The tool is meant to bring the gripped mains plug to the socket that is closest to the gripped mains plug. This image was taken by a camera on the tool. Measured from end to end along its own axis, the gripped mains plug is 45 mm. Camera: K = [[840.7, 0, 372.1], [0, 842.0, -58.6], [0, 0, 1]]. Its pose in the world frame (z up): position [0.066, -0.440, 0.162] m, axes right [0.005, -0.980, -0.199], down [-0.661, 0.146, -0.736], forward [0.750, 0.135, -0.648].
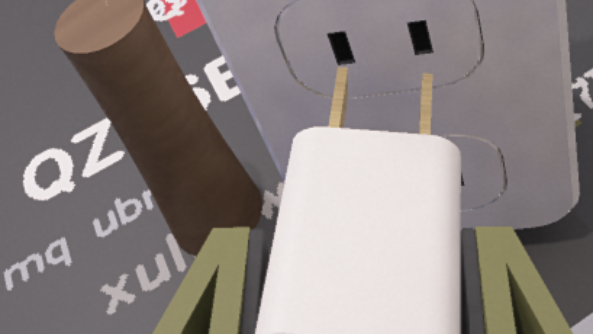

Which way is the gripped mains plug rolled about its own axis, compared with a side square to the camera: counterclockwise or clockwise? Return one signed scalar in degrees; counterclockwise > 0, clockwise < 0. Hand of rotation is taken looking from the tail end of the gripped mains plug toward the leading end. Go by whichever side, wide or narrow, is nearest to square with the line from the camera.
3

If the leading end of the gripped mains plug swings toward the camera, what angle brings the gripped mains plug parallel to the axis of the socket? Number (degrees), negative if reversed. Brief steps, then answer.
Leading end at [384, 82]
30 mm back along its center line: [366, 265]
If it were straight, that would be at [386, 271]
The difference has a component of 5.2 px toward the camera
At about 3.96 px/mm, that's 5.2 / 3.96 = 1.3 mm
Its tail end leans asin(1.3 / 30) = 2° that way, so its leading end points away from the camera
Final answer: 2

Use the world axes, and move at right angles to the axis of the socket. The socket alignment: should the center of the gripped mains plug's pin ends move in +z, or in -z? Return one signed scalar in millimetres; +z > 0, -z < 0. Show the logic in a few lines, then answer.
Move right ≈ -0.6 mm, along [0.00, -0.98, -0.19]
Move away from the camera ≈ -0.7 mm, along [0.00, 0.19, -0.98]
z: -0.6 × -0.19 + -0.7 × -0.98 = 0.8 mm
Final answer: 0.8

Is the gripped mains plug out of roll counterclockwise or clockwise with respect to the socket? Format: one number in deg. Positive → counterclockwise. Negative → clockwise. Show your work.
Across its leading end, its midline runs from [338, 79] to [431, 86]
Matched to the socket, that would run from [339, 86] to [431, 79]
So it's rolled about 12° clockwise
Final answer: -12

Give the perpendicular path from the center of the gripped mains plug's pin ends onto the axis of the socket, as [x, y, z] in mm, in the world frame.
[0.0, 0.5, 0.8]

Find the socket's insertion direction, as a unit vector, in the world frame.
[1.00, 0.00, 0.00]

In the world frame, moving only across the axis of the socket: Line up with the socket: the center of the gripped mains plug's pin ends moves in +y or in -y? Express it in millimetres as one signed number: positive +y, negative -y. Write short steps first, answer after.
Move right ≈ -0.6 mm, along [0.00, -0.98, -0.19]
Move away from the camera ≈ -0.7 mm, along [0.00, 0.19, -0.98]
y: -0.6 × -0.98 + -0.7 × 0.19 = 0.5 mm
Final answer: 0.5

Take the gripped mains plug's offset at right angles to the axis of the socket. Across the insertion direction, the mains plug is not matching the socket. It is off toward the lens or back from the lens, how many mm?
Back from the lens, 0.7 mm.

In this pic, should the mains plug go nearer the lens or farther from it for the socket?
Nearer

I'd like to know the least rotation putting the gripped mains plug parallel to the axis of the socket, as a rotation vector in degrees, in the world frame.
[0, -3, 4]

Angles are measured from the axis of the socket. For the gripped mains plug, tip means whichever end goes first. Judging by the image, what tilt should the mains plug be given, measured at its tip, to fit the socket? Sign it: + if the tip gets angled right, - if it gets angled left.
-5°

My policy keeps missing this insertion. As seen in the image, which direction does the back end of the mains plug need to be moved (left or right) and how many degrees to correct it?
Right, 5 degrees

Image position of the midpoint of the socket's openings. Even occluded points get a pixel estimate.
[380, 43]

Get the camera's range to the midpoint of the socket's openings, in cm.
13.4 cm

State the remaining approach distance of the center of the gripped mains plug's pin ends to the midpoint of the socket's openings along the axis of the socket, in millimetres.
7.4 mm

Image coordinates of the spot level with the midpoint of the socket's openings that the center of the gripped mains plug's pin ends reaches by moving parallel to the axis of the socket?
[384, 46]

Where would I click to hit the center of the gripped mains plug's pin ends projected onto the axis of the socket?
[380, 80]
